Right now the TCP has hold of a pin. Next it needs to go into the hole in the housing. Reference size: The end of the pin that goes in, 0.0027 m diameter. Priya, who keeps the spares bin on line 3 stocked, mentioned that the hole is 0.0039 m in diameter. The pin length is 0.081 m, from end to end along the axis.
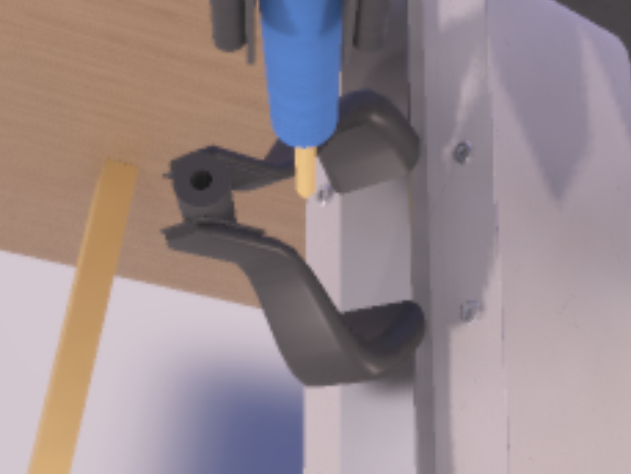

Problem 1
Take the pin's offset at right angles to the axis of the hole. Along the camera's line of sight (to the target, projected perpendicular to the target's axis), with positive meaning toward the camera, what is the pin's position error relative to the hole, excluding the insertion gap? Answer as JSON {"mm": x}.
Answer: {"mm": 15}

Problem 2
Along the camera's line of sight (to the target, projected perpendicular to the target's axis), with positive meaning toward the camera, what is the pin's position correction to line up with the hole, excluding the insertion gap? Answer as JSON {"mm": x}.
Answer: {"mm": -15}

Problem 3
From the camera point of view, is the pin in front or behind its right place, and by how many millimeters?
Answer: In front, 15 mm

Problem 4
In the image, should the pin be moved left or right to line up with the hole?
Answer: Left

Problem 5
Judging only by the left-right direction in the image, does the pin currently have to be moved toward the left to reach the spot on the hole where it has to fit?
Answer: Yes
